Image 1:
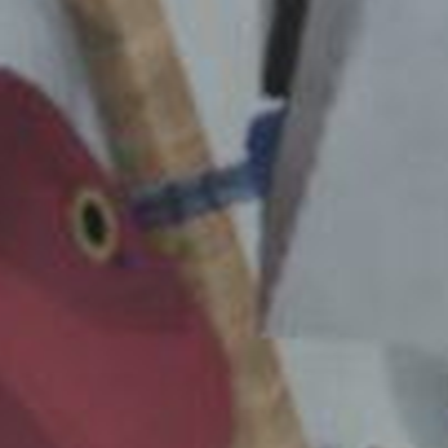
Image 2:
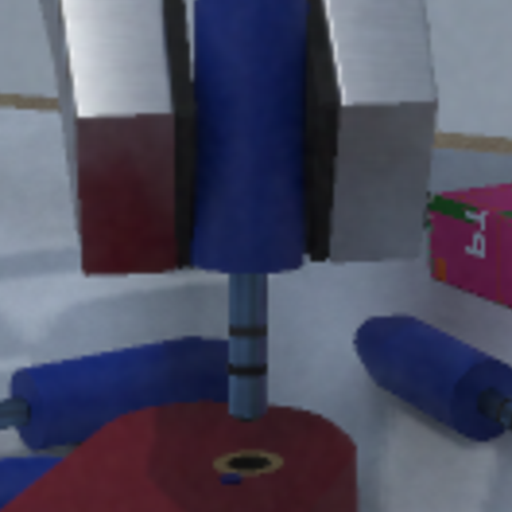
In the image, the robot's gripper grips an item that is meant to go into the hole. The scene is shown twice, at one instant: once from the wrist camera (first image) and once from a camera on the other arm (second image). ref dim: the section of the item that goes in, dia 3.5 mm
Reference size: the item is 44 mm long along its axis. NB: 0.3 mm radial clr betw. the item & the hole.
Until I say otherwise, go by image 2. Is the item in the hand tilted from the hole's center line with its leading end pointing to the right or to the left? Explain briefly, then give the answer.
Leading end at (247, 418)
30 mm back along its center line: (249, 83)
If it were straight, that would be at (235, 86)
The difference has a component of 14.5 px to the right
At about 11.41 px/mm, that's 14.5 / 11.41 = 1.3 mm
Its rear end leans asin(1.3 / 30) = 2° that way, so its leading end points to the left
So: left
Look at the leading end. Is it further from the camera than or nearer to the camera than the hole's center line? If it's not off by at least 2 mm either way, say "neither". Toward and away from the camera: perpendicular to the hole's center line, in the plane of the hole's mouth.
neither
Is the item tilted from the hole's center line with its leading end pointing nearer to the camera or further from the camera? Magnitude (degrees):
4° nearer
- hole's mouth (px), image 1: (93, 224)
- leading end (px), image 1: (137, 214)
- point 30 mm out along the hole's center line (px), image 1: (415, 154)
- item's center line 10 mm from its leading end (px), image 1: (236, 183)
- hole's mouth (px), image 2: (248, 463)
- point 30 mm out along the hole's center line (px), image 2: (236, 135)
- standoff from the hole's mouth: 4.3 mm
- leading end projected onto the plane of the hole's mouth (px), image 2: (249, 463)
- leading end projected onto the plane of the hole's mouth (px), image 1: (94, 223)
